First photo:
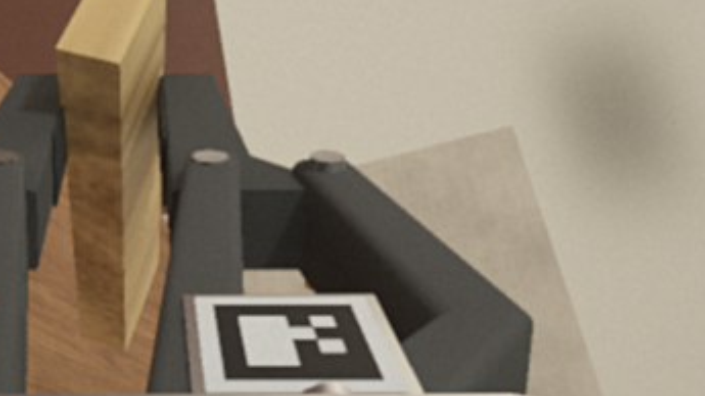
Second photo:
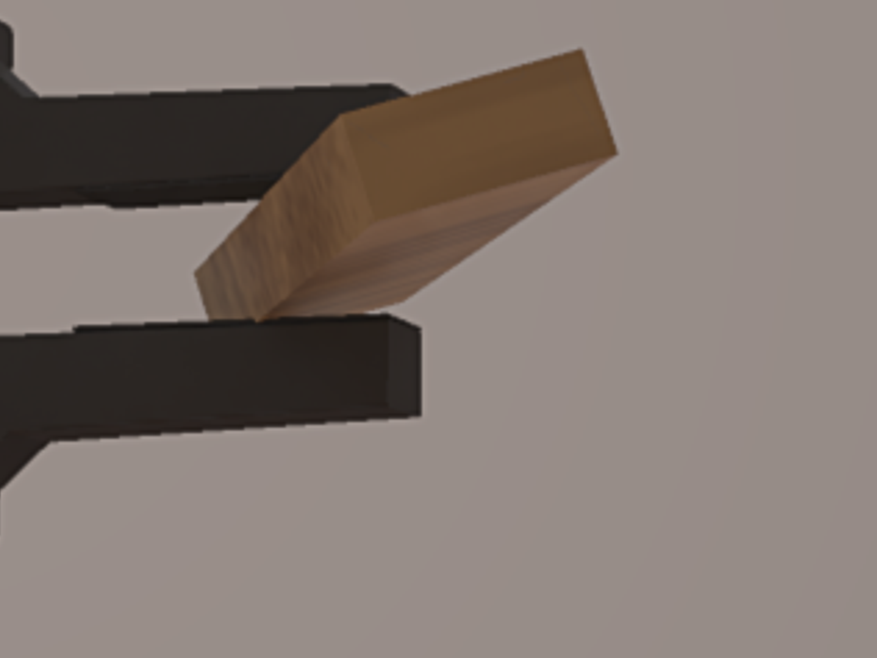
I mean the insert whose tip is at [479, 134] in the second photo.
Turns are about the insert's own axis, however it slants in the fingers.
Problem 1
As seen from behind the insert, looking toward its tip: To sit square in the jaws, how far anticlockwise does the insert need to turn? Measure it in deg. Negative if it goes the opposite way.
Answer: +18
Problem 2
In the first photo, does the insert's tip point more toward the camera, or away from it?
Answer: Away
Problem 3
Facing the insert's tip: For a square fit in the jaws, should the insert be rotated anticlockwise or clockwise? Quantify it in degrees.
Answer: Clockwise, 18°
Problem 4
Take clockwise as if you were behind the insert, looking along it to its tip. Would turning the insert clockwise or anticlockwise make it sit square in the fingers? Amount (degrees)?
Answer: Anticlockwise, 18°
